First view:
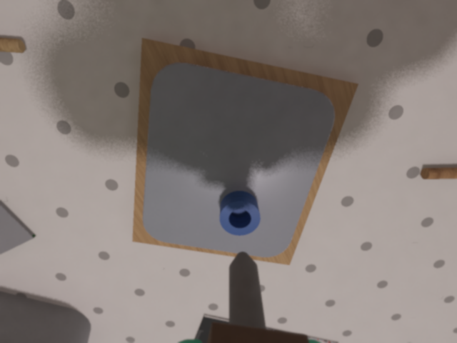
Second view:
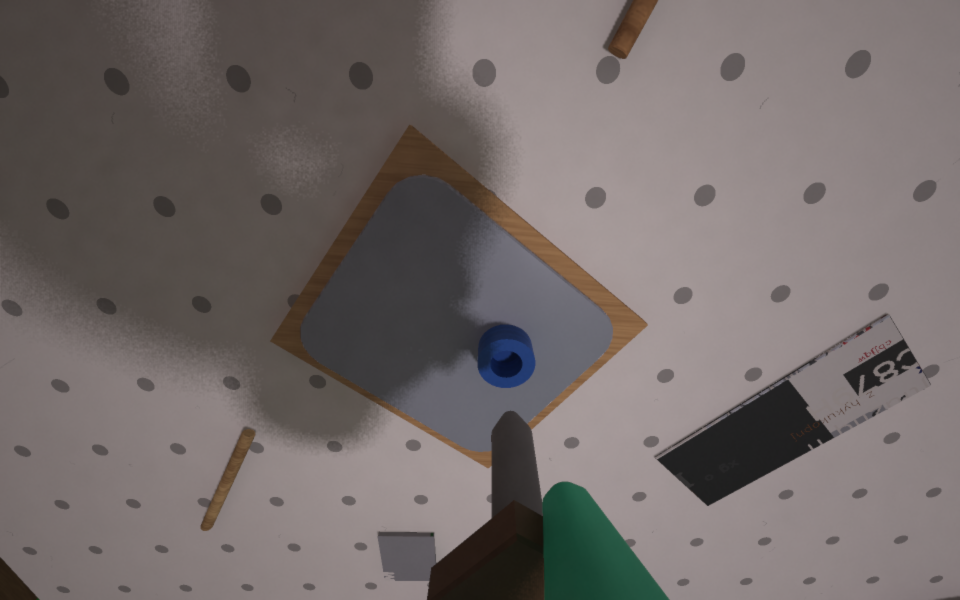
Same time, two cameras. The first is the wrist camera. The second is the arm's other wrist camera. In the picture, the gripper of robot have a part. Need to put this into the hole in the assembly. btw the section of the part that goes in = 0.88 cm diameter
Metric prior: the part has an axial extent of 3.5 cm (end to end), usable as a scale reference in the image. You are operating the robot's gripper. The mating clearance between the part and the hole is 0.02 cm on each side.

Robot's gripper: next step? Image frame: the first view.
It's lined up and straight, so push it straight in.
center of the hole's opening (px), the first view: (239, 219)
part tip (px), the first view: (242, 256)
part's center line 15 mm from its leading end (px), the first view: (245, 295)
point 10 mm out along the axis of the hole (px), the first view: (241, 234)
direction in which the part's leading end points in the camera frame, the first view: [0.00, -0.40, 0.92]
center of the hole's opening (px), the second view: (506, 364)
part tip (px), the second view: (510, 417)
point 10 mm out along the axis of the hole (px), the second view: (508, 386)
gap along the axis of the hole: 21 mm
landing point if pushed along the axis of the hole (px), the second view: (506, 364)
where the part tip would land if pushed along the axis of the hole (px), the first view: (239, 219)
